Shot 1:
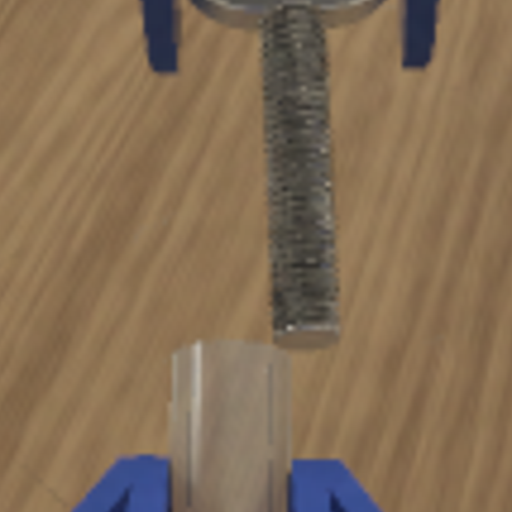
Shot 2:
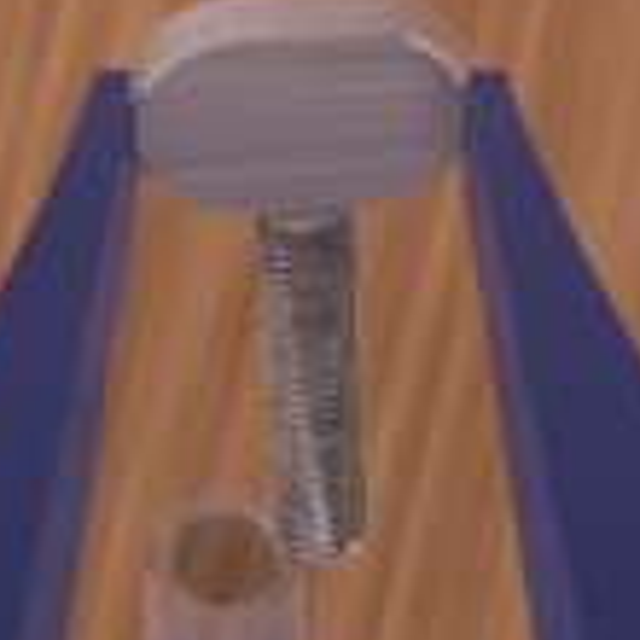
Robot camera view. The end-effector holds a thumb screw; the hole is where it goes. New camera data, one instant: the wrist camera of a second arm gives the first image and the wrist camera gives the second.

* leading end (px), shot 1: (307, 341)
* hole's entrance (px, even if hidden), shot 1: (232, 359)
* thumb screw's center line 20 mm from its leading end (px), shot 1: (297, 117)
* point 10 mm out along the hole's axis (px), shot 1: (234, 245)
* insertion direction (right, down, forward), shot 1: [-0.02, 0.99, -0.17]
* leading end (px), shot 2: (322, 524)
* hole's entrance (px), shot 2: (225, 555)
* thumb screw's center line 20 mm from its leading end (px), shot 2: (311, 301)
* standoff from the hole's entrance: 2 mm
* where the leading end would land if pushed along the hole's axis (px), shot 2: (322, 544)
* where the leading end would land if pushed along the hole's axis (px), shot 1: (306, 362)
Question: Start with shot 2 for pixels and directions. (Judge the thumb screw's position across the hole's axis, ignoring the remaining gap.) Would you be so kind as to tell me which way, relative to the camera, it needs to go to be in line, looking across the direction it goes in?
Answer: Toward the camera
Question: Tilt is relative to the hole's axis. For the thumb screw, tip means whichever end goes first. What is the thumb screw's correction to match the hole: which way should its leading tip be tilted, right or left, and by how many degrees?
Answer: Left, 3 degrees
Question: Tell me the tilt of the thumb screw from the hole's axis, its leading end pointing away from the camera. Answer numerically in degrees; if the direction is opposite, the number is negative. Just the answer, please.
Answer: 0
